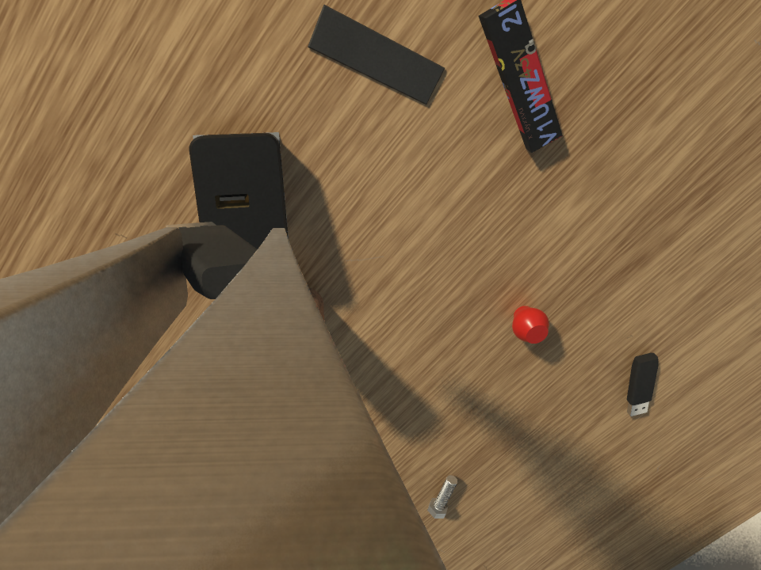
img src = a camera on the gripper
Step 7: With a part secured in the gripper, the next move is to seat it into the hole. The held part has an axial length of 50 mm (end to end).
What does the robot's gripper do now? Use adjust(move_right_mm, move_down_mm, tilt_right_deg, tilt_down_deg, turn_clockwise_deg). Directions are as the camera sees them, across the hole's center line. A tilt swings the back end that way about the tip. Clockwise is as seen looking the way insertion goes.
adjust(4.1, 2.5, -19, 0, -3)
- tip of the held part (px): (190, 231)
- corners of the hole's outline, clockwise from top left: (214, 195), (248, 193), (249, 206), (216, 208)
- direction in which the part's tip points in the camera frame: [-0.49, -0.27, 0.83]
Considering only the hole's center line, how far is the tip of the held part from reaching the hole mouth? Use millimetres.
Hard to tell when looking along the axis: probably 62 to 85 mm. A side view would settle it.
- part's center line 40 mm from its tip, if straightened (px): (154, 274)
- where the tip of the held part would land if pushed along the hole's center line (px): (221, 195)
